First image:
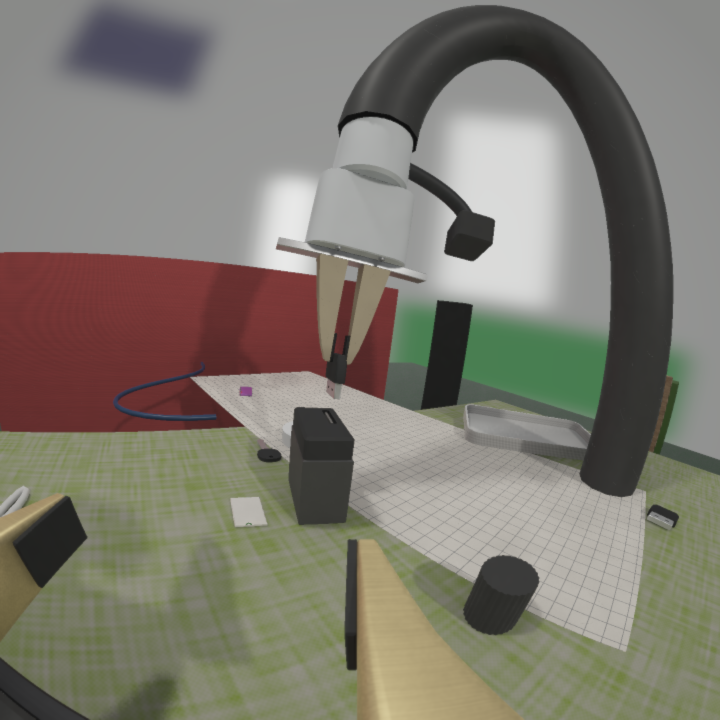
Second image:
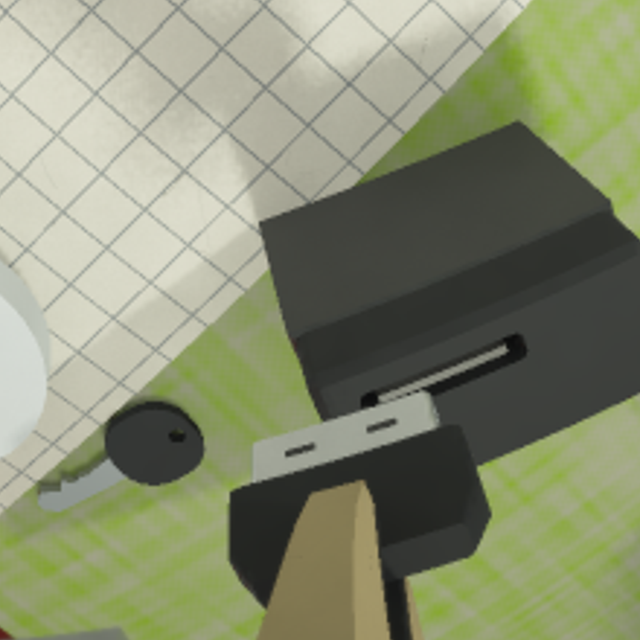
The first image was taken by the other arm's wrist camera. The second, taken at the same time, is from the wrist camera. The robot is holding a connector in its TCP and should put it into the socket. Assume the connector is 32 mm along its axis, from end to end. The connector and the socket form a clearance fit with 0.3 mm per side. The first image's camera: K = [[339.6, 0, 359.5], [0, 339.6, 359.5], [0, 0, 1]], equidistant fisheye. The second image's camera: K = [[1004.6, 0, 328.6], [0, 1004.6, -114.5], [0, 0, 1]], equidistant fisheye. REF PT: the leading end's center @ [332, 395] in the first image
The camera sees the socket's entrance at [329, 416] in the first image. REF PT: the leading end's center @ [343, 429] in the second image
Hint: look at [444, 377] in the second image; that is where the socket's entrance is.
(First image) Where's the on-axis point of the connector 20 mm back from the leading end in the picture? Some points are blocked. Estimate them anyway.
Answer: [335, 369]

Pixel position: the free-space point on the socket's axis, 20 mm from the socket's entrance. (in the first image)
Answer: [332, 389]

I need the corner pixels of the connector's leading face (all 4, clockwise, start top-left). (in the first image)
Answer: [325, 391], [331, 392], [340, 399], [333, 399]

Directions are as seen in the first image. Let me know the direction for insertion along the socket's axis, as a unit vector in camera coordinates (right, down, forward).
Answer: [-0.12, 0.98, 0.16]

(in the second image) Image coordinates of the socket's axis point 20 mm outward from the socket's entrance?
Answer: [481, 447]

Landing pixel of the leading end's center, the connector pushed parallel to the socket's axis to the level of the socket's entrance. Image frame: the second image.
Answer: [331, 392]

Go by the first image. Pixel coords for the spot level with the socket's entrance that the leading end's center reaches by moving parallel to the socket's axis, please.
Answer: [331, 408]

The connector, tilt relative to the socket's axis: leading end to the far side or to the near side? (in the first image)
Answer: near side

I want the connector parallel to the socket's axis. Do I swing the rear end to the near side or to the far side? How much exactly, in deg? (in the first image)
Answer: near side, 6 deg

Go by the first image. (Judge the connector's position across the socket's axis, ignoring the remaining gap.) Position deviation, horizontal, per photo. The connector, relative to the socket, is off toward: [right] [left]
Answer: Right

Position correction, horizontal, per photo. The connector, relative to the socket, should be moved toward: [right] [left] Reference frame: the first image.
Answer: Left

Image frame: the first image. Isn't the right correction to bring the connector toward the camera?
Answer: Yes

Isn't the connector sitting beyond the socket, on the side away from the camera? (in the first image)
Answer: Yes
